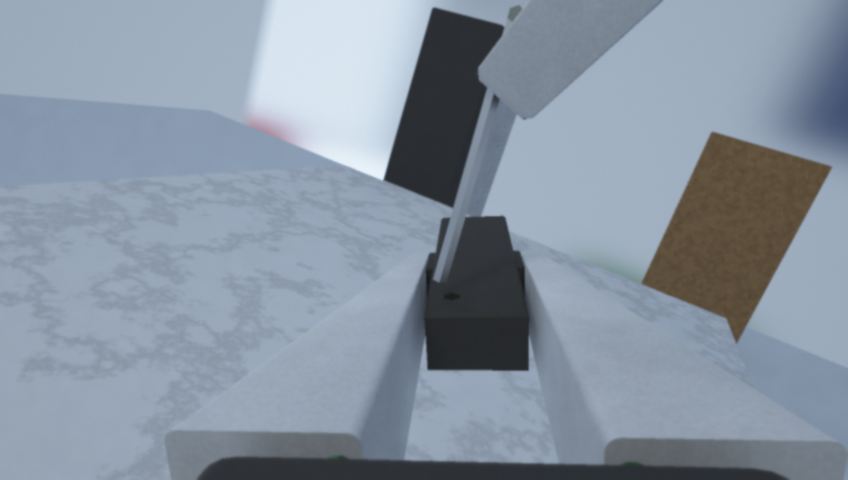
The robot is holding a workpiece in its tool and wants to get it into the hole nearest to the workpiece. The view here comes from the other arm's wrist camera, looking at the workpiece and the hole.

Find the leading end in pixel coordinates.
[439, 280]
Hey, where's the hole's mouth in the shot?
[452, 296]
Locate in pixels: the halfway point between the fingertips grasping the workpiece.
[498, 94]
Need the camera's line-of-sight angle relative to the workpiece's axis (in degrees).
71°
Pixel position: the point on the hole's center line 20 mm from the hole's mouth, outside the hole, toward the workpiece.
[448, 224]
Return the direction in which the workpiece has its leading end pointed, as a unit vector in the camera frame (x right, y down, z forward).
[-0.25, 0.93, 0.26]
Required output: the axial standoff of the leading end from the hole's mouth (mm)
4.4 mm
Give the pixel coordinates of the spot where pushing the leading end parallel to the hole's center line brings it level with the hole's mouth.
[440, 296]
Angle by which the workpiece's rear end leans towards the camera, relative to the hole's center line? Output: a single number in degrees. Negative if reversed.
-3
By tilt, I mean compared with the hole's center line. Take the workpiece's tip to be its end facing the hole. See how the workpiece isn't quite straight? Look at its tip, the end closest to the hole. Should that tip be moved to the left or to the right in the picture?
Right
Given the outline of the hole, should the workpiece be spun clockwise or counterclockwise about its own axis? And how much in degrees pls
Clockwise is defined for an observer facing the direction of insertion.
Can't tell exactly from this view: somewhere between 18° clockwise and 13° counterclockwise. I'd look again from closer, or from another side.
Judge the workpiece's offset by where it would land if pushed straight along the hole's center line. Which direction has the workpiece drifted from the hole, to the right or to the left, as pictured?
It has drifted to the left.
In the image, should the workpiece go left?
No
